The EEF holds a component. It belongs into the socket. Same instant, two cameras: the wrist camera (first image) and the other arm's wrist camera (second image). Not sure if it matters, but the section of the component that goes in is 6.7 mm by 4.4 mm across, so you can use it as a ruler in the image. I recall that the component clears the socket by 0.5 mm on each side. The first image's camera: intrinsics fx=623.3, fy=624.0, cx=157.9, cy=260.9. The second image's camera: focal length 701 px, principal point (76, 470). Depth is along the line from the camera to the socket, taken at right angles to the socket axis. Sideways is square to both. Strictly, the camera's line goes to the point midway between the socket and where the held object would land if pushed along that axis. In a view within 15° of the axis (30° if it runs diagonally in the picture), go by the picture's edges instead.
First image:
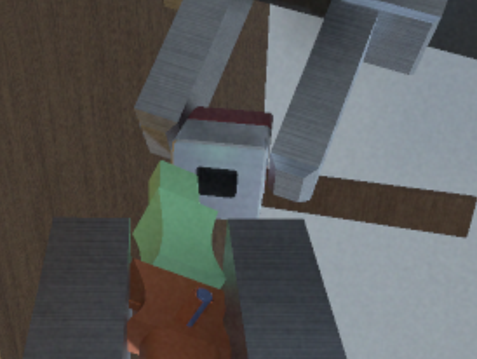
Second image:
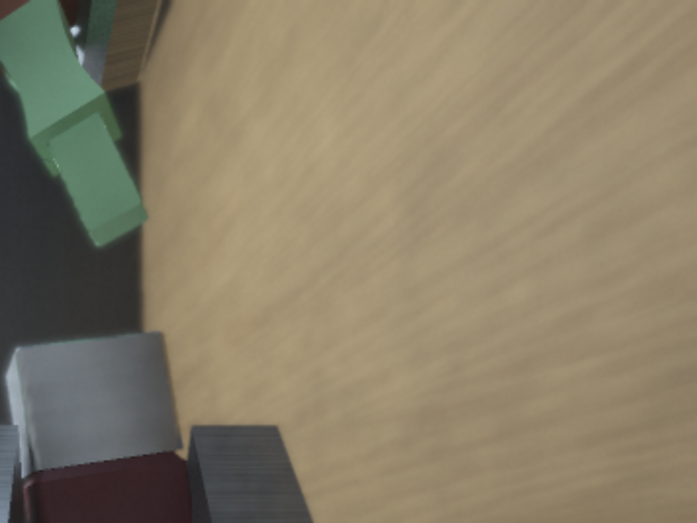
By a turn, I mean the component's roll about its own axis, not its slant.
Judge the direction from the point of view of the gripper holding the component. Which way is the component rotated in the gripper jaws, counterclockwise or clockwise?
Clockwise

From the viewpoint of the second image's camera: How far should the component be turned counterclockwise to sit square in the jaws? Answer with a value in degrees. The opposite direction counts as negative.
-25

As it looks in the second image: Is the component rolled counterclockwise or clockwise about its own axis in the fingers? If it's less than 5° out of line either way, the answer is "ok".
Counterclockwise
